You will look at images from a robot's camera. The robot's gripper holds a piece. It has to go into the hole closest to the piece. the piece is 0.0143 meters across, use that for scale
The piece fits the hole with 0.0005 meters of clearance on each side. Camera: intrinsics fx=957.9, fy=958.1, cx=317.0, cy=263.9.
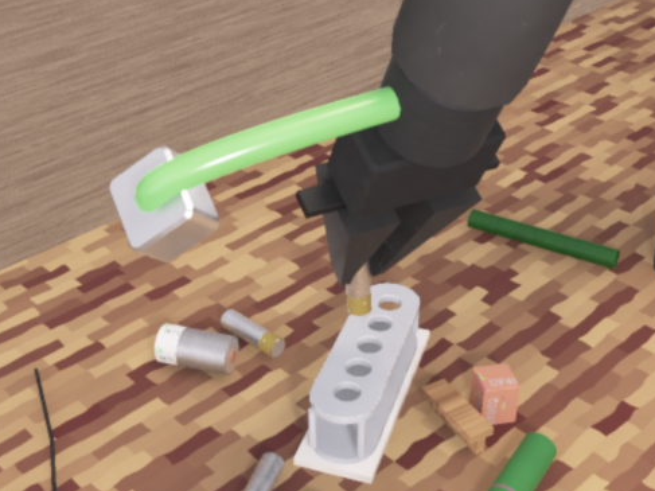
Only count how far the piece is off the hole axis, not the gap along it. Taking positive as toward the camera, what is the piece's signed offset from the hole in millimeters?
-3 mm

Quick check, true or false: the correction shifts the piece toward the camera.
True

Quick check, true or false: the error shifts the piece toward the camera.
False

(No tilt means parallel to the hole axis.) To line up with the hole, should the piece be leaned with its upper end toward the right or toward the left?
Its upper end should be leaned toward the right.

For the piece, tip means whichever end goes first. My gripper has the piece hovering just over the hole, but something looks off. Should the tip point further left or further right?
Further left.

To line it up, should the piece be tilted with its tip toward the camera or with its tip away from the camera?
Tilt it 6° with its tip away from the camera.
